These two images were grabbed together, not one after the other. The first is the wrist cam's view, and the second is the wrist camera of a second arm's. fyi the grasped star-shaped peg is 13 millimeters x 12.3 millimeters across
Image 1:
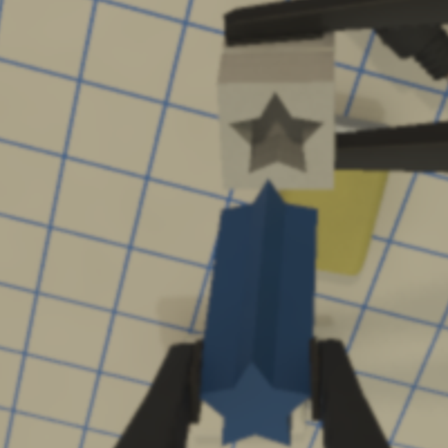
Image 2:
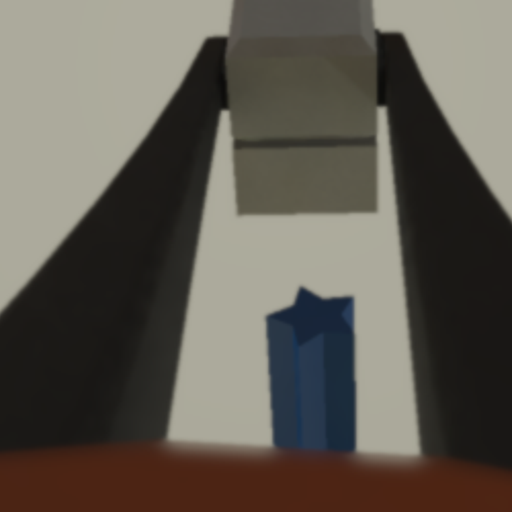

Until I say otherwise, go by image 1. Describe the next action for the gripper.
It's lined up and straight, so guide it straight in.
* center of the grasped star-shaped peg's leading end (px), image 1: [269, 222]
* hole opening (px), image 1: [276, 137]
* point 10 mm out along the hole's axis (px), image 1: [273, 171]
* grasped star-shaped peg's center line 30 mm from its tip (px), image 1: [258, 357]
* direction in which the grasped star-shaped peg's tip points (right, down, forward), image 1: [0.06, -0.63, 0.77]
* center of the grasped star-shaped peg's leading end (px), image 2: [314, 314]
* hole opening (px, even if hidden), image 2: [307, 175]
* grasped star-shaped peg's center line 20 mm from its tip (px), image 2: [318, 421]
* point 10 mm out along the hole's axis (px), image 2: [310, 238]
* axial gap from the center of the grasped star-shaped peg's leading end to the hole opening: 23.2 mm
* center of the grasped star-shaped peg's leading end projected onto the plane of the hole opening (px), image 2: [309, 176]
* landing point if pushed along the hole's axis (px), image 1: [276, 138]
